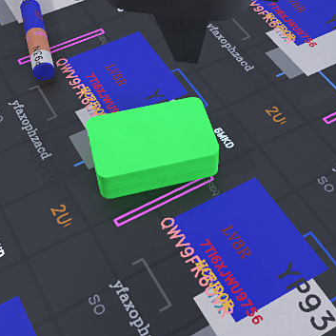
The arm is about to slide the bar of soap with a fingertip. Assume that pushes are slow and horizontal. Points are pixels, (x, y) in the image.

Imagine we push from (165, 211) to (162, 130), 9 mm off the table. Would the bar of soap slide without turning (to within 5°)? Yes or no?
No
